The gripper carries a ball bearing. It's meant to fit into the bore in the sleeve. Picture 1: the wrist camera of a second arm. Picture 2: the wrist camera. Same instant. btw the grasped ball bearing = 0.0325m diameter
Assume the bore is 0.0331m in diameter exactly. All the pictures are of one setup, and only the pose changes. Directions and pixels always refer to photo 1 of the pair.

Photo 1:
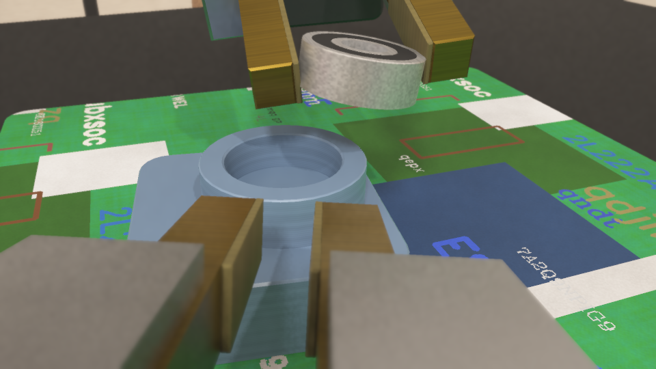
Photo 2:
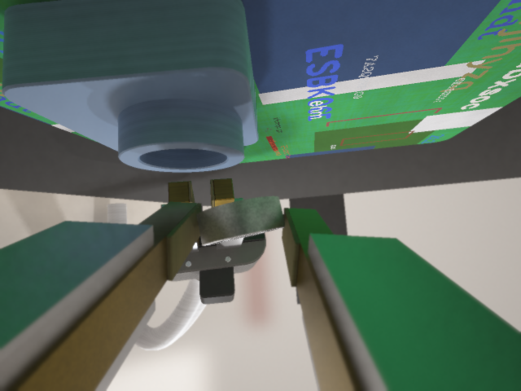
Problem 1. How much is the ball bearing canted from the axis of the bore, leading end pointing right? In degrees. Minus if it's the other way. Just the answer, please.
-8

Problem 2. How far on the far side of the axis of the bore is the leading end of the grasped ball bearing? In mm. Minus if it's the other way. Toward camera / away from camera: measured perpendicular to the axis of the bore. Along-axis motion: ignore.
2.5

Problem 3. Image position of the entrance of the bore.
[283, 157]

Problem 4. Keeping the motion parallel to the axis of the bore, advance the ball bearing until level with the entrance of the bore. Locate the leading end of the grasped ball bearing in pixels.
[353, 154]

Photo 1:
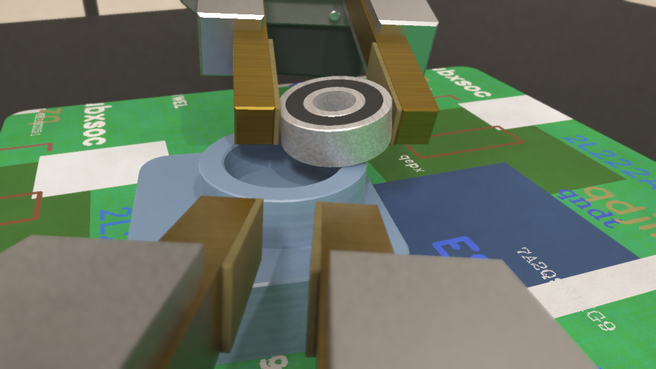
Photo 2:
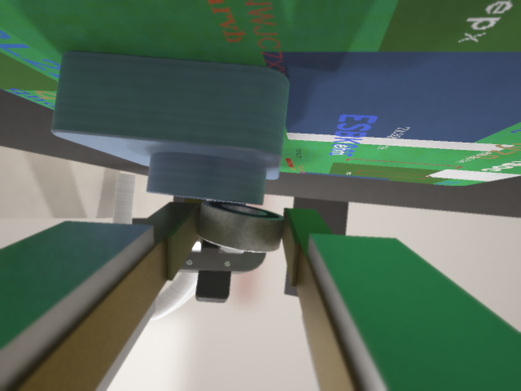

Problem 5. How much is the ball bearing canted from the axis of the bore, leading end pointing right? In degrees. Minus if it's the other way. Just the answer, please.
4

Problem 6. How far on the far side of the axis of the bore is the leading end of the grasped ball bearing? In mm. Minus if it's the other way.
9.6

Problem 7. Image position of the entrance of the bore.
[283, 157]

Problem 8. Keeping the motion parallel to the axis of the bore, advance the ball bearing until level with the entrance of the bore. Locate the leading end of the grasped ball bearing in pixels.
[335, 143]

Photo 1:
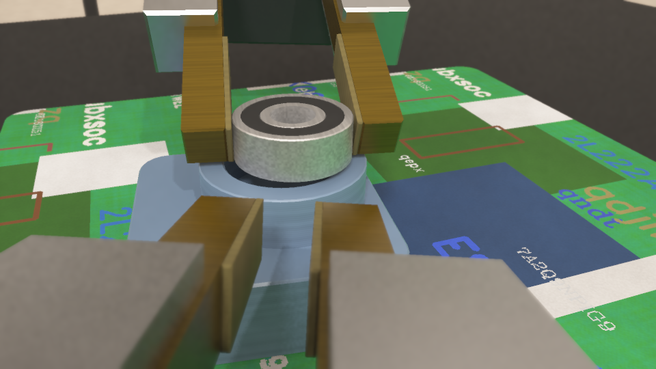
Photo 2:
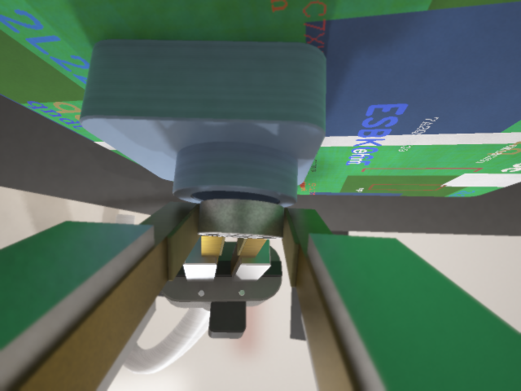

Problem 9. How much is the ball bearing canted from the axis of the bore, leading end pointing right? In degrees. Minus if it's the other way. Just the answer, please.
0

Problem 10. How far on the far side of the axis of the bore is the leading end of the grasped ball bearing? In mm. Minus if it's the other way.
-1.7

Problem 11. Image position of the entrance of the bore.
[283, 157]

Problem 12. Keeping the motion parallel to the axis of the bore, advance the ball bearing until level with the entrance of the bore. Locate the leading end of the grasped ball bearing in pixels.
[293, 160]

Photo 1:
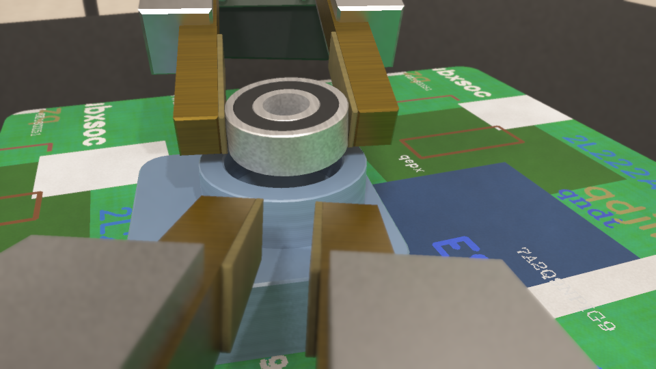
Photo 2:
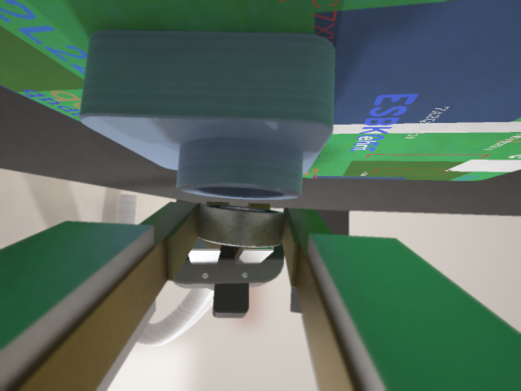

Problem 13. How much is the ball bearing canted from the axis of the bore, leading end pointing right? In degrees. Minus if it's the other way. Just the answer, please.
2

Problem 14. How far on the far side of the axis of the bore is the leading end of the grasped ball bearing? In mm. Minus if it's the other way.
-1.7

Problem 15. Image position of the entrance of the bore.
[283, 157]

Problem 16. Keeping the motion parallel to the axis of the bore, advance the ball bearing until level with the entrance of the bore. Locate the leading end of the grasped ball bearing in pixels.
[288, 160]
